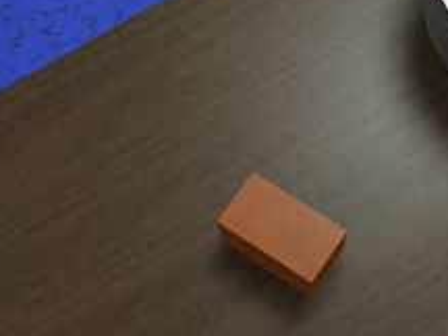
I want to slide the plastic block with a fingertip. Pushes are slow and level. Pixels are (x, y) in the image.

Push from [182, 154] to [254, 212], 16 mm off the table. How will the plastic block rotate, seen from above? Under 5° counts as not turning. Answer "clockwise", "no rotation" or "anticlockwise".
no rotation
